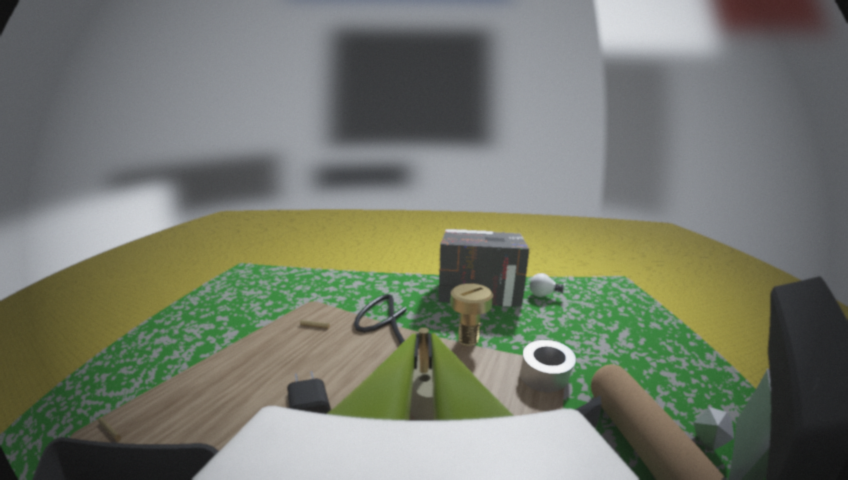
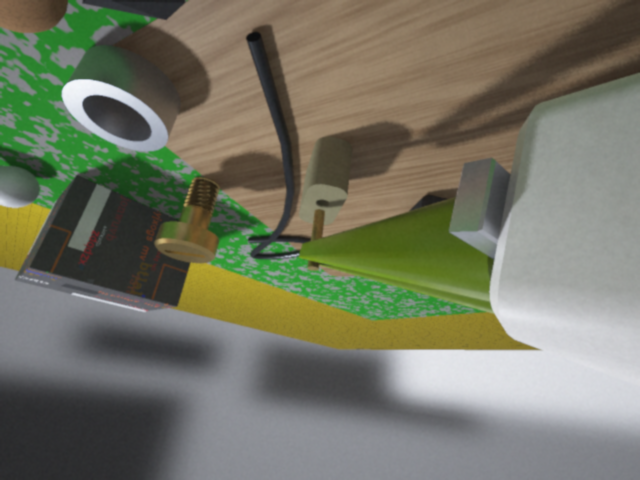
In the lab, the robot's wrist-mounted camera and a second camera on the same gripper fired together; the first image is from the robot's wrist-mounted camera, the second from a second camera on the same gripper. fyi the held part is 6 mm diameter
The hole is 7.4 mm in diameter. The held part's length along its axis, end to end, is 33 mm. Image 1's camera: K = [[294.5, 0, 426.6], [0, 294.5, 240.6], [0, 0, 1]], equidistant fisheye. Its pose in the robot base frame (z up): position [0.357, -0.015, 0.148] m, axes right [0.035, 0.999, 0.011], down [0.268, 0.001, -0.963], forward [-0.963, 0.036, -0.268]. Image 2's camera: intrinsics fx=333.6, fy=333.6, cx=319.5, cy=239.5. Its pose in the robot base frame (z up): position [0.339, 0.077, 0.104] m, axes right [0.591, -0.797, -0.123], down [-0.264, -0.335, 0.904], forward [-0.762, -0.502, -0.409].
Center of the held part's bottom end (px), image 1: (423, 370)
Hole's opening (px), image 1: (424, 377)
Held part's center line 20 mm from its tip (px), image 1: (423, 347)
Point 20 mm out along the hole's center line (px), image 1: (425, 354)
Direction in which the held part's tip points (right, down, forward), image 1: [0.00, 0.96, 0.29]
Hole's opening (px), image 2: (323, 203)
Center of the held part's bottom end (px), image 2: (319, 211)
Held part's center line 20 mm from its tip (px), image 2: (315, 244)
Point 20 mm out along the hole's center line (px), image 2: (318, 236)
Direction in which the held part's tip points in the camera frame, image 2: [0.10, -0.90, 0.42]
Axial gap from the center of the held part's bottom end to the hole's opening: 3.9 mm
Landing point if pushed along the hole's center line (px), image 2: (320, 205)
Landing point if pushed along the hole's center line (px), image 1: (423, 374)
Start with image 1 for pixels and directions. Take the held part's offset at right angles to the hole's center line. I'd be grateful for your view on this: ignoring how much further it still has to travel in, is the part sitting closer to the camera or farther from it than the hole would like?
farther
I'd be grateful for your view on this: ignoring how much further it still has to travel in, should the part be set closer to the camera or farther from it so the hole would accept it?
closer
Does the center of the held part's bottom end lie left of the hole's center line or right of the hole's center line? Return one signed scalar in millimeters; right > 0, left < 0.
-0.6
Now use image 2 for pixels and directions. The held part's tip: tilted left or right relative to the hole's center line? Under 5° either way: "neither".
neither
